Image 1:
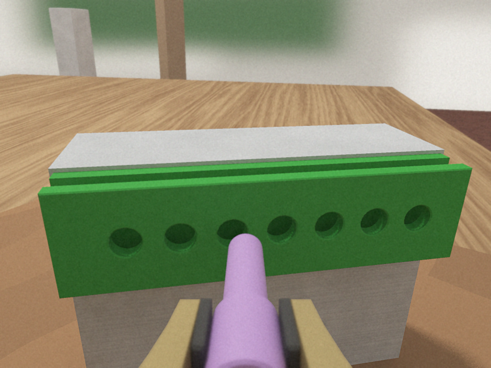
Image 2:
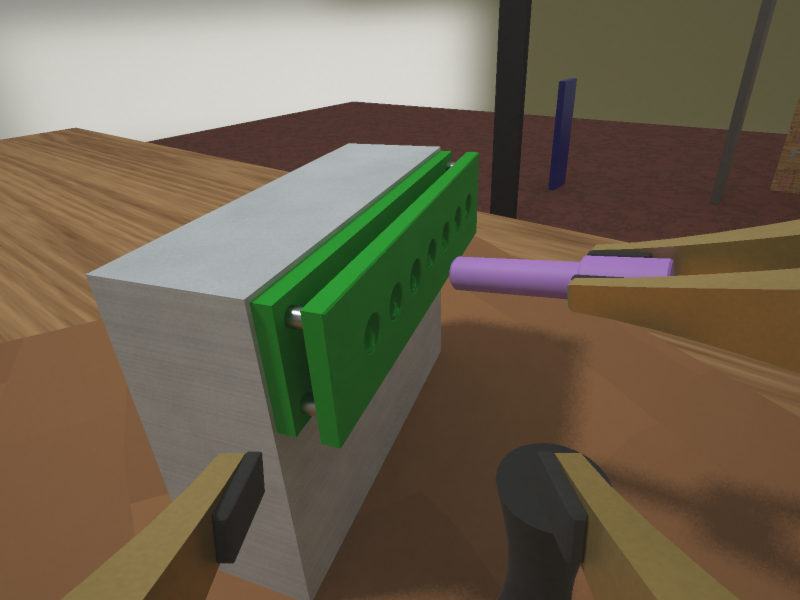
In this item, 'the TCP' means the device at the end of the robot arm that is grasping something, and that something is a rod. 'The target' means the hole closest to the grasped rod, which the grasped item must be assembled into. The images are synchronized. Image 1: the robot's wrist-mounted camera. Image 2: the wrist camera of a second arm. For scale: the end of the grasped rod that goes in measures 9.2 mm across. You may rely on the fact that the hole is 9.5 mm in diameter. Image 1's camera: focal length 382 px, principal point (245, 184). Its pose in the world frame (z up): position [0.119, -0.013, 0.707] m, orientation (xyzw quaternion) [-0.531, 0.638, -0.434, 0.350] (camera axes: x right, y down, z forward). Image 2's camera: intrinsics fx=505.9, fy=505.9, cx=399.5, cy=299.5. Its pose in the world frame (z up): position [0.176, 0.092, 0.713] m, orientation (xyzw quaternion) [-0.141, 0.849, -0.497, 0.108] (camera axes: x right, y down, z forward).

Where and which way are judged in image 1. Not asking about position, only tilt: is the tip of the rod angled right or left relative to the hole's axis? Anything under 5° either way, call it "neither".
right

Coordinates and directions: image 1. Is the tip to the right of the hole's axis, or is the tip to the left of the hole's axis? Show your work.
Tip at (245, 248), hole at (232, 234)
Gap along the axis ≈ 11.0 mm
Pushed straight in, it lands at (238, 229)
Its miss has a component of 7.2 px right
Scale that way ≈ 3.33 px/mm
Offset = 7.2 / 3.33 = 2.2 mm
Answer: right

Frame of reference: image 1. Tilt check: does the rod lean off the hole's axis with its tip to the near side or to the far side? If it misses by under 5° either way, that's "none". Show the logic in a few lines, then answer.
If it were straight, the rod would be seen about 34° from end-on
It's seen about 23° from end-on
Its rear end leans 34 - 23 = 11° to the near side, so its tip points to the far side
Answer: far side
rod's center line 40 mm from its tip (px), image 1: (245, 340)
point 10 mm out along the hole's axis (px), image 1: (238, 252)
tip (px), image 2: (455, 273)
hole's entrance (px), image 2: (416, 276)
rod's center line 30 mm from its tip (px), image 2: (565, 280)
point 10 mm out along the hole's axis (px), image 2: (450, 280)
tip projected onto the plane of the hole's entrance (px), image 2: (418, 268)

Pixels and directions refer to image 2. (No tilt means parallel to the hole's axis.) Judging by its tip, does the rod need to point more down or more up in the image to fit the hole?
up

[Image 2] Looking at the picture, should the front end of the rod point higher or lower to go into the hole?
higher
